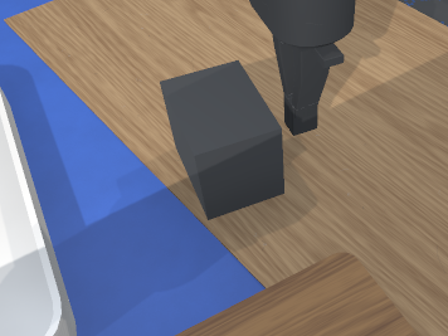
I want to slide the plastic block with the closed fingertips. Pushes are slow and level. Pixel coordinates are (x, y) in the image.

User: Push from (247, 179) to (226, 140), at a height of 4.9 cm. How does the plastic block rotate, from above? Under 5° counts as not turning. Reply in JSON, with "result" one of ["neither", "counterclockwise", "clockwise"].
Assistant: {"result": "neither"}
